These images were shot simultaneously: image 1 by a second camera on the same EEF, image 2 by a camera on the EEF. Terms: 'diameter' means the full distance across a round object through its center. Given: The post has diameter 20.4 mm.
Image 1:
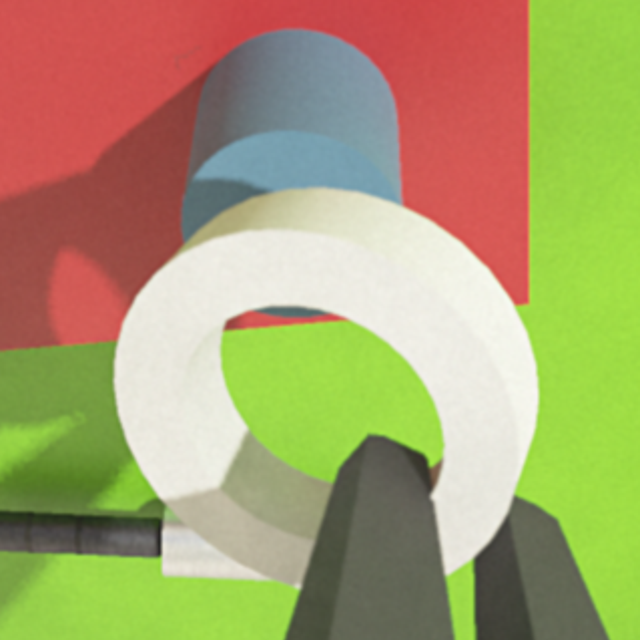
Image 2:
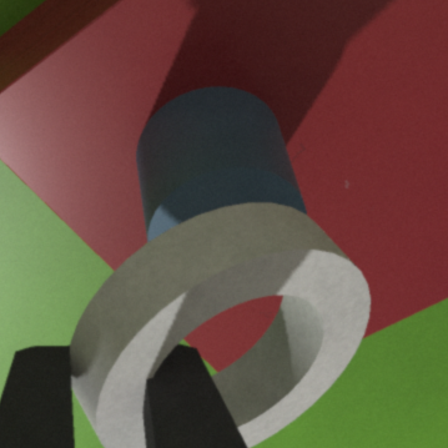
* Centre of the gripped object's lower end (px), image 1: (341, 379)
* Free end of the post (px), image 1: (292, 231)
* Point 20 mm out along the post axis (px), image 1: (285, 377)
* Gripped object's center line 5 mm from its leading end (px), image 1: (322, 409)
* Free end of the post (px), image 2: (226, 233)
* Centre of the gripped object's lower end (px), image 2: (200, 322)
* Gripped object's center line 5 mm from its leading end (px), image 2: (221, 351)
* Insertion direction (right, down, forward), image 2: [-0.01, -0.75, 0.66]
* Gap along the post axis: 16.5 mm
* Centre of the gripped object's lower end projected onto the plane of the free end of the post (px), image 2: (183, 231)
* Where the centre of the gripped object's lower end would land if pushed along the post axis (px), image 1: (341, 260)

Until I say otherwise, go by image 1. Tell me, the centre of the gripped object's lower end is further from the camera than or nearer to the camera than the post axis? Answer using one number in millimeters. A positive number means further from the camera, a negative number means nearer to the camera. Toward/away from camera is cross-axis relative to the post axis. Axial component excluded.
3.1

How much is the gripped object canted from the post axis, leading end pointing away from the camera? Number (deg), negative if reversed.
10

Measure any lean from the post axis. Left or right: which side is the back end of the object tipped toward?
Left

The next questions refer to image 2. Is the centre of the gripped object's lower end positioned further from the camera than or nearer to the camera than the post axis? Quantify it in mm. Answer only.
Nearer, 1.9 mm

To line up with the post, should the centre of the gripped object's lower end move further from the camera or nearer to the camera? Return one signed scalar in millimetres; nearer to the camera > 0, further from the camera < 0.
-1.9
